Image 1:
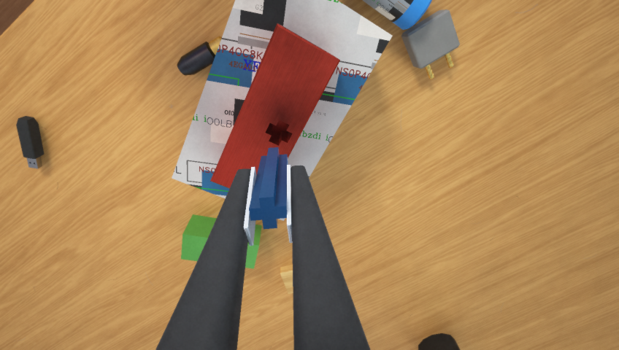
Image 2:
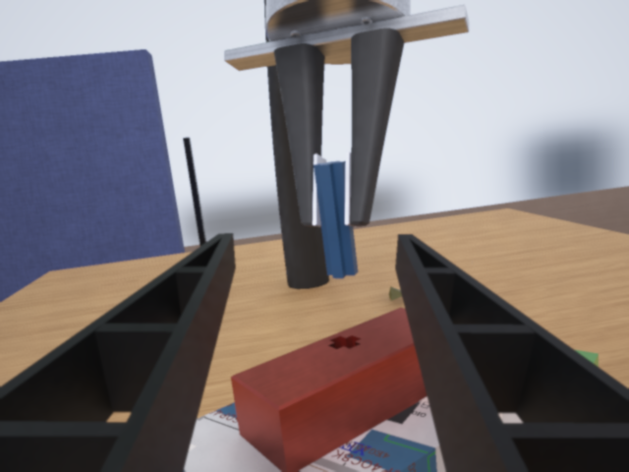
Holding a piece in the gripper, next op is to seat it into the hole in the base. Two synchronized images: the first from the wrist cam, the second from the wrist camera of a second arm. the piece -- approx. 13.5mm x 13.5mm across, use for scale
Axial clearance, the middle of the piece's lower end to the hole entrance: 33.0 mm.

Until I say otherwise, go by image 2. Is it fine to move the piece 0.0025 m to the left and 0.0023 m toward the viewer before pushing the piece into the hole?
Not yet. Tilt the piece's back end 2 degrees away from the viewer, pivoting on its tip. Turn it 31 degrees clockwise, as seen from its back end. Then make that move, and slide it straight in.
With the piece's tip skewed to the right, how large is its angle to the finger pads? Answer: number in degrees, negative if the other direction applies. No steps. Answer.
1
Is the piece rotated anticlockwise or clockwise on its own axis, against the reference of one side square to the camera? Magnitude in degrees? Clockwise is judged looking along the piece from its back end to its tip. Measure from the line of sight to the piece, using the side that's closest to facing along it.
22 degrees clockwise
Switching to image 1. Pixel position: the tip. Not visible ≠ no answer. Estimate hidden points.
(274, 159)
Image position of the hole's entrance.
(278, 133)
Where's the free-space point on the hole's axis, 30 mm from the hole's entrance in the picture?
(277, 151)
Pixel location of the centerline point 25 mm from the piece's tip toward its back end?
(272, 180)
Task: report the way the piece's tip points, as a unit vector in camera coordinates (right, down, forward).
[-0.06, -0.43, 0.90]
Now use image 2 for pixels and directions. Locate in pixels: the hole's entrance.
(344, 342)
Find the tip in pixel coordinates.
(342, 273)
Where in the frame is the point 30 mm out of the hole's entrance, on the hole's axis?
(338, 281)
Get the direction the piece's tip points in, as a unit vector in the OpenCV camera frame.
[0.13, 0.97, 0.23]
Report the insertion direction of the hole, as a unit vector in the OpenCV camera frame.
[0.11, 0.98, 0.19]
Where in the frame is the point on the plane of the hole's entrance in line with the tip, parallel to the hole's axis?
(349, 339)
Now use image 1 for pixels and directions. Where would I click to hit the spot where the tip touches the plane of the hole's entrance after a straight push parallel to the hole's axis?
(277, 137)
